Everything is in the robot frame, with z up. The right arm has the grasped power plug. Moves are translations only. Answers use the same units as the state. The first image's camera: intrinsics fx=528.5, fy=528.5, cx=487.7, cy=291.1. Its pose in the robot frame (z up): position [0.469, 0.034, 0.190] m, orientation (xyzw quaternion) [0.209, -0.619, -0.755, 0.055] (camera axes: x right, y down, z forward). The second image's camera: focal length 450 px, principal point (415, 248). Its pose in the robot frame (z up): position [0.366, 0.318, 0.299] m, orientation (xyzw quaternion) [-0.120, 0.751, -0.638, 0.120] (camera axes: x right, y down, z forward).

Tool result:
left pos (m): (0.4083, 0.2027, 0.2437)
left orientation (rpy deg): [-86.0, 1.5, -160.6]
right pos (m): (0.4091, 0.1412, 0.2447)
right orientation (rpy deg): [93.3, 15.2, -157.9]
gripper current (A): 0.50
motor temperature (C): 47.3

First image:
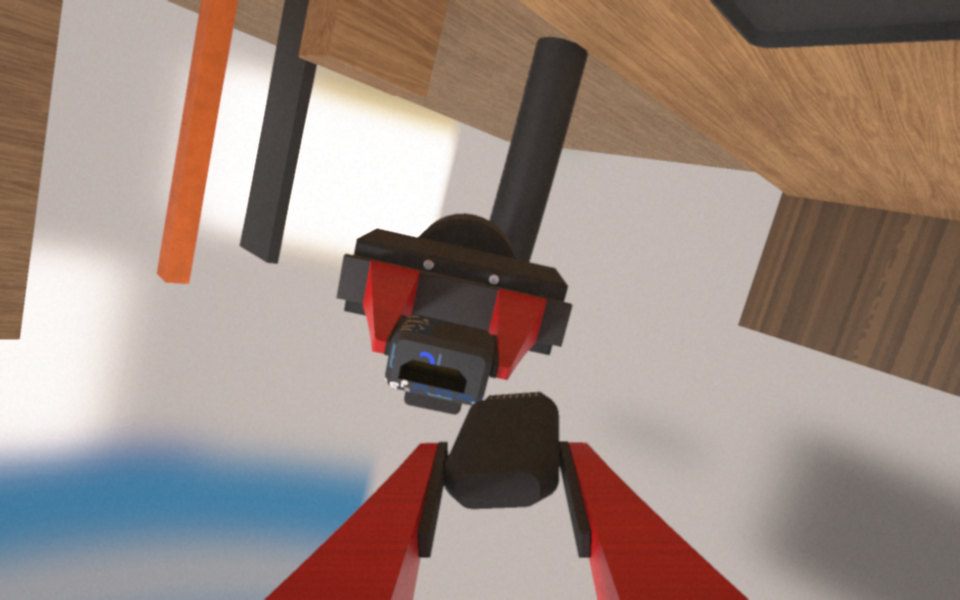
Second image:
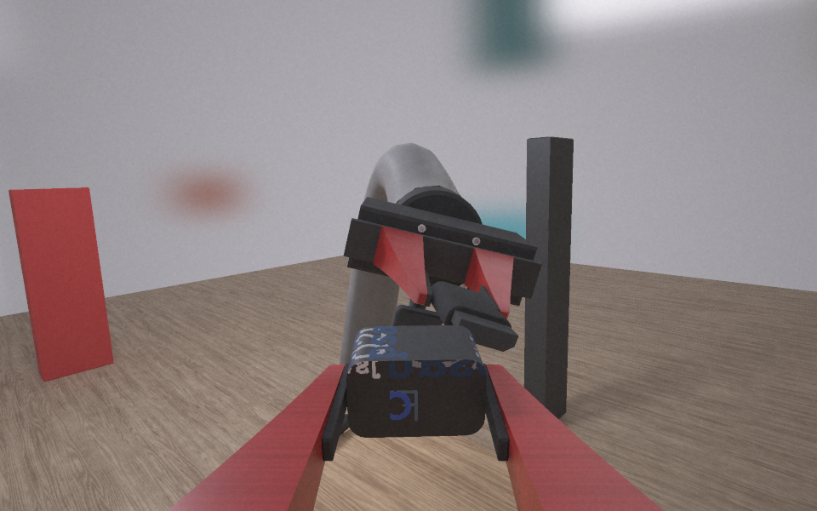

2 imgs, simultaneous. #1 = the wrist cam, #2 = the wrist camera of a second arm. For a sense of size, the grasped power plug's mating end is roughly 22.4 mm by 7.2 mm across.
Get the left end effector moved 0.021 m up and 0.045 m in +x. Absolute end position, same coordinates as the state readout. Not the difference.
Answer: (0.4533, 0.2027, 0.2647)

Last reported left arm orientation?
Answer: [-86.0, 1.5, -160.6]
